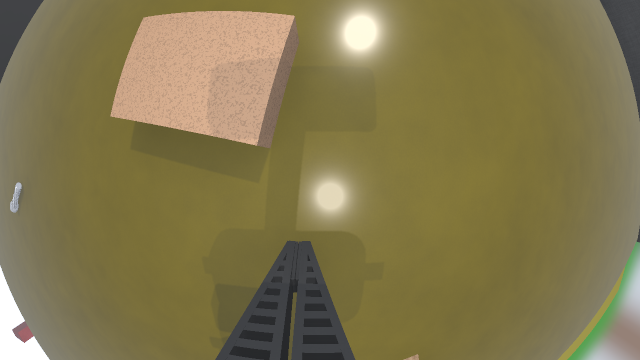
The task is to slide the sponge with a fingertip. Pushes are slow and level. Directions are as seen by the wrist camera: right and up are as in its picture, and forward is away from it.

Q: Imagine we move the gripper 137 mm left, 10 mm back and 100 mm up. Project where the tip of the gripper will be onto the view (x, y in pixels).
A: (114, 92)

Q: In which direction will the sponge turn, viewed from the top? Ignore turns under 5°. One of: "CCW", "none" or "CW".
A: CW

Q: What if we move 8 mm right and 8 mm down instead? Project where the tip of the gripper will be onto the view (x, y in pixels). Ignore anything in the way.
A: (314, 263)

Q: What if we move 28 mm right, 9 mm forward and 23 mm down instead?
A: (348, 279)

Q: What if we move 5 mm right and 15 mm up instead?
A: (308, 222)
